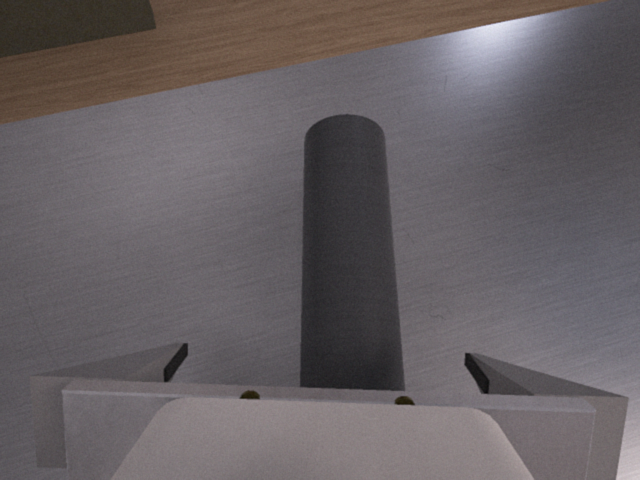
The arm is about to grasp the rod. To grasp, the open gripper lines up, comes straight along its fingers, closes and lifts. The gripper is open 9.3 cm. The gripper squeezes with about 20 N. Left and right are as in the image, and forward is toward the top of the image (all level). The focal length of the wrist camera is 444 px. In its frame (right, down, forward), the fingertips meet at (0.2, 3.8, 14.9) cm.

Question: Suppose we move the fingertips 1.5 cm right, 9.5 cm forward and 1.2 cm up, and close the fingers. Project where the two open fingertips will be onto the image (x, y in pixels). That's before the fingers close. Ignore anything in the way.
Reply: (247, 106) and (477, 113)

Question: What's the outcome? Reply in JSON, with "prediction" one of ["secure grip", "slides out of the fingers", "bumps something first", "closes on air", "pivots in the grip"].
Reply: {"prediction": "closes on air"}

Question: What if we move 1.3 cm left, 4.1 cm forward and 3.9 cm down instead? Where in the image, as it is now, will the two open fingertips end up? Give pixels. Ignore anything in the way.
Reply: (192, 274) and (396, 281)

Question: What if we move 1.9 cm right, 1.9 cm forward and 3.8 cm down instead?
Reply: (261, 322) and (476, 330)
